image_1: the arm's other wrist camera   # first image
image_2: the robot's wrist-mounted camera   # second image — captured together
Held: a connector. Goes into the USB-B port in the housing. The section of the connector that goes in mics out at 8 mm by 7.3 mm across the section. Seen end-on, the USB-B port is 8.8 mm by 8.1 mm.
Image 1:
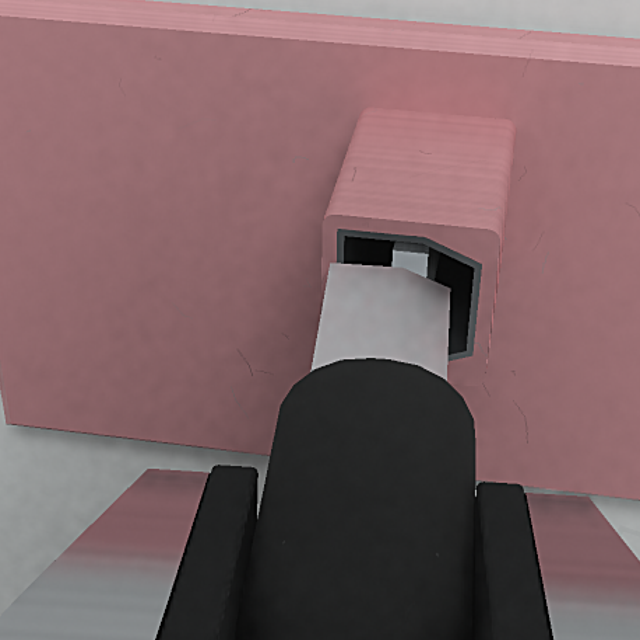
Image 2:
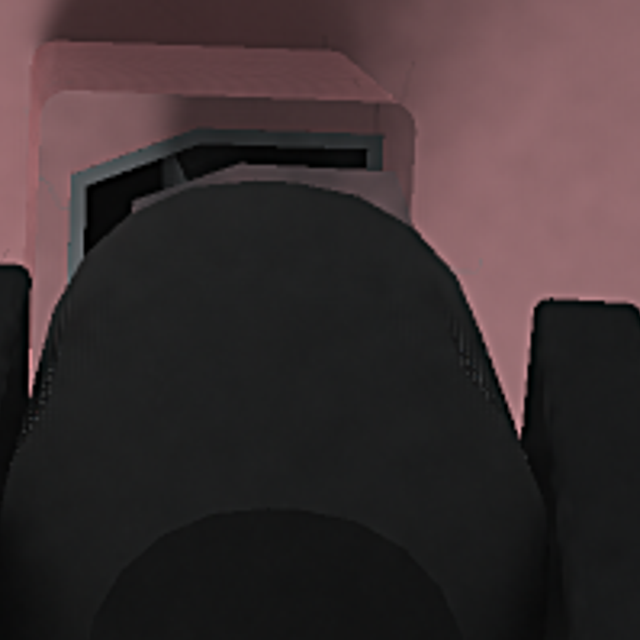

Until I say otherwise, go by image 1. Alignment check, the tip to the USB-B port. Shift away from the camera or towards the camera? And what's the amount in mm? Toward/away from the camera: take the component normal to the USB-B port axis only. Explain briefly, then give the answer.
Tip at [387, 322], USB-B port at [406, 303]
Gap along the axis ≈ 2.1 mm
Pushed straight in, it lands at [392, 303]
Its miss has a component of 3.8 px away from the camera
Scale that way ≈ 13.52 px/mm
Offset = 3.8 / 13.52 = 0.3 mm
So: 0.3 mm towards

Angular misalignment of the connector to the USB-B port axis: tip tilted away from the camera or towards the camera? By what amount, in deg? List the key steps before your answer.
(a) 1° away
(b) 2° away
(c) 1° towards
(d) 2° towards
If it were straight, the connector would be seen about 34° from end-on
It's seen about 32° from end-on
Its back end leans 34 - 32 = 2° towards the camera, so its tip points away from the camera
So: b

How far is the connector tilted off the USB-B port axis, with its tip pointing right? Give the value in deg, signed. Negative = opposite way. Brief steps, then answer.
Tip at [387, 322]
20 mm back along its center line: [365, 532]
If it were straight, that would be at [334, 537]
The difference has a component of 29.0 px right
At about 19.8 px/mm, that's 29.0 / 19.8 = 1.5 mm
Its back end leans asin(1.5 / 20) = 4° that way, so its tip points left
So: -4
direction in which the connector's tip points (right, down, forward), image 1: [0.10, -0.62, 0.78]
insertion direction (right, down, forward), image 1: [0.18, -0.63, 0.76]
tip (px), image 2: [257, 303]
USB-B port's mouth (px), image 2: [221, 295]
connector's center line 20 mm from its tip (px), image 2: [265, 485]
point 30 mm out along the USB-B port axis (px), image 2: [337, 560]
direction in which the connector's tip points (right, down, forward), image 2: [0.03, -0.19, 0.98]
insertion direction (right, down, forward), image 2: [-0.05, -0.17, 0.98]
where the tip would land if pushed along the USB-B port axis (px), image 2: [251, 291]

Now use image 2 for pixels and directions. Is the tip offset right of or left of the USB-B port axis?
right

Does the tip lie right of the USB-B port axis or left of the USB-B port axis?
right
